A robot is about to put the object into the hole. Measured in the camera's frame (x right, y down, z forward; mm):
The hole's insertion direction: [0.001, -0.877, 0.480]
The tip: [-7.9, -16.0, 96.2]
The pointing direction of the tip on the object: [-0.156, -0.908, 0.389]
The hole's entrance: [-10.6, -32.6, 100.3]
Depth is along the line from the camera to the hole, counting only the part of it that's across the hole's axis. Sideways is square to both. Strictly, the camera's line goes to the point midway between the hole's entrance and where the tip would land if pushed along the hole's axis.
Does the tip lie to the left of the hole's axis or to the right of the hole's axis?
Right

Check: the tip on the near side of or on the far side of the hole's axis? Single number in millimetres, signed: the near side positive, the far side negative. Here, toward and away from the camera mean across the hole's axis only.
-4.0

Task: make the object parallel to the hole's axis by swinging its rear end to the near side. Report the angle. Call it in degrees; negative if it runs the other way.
4

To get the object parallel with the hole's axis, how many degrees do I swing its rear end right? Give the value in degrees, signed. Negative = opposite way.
-10
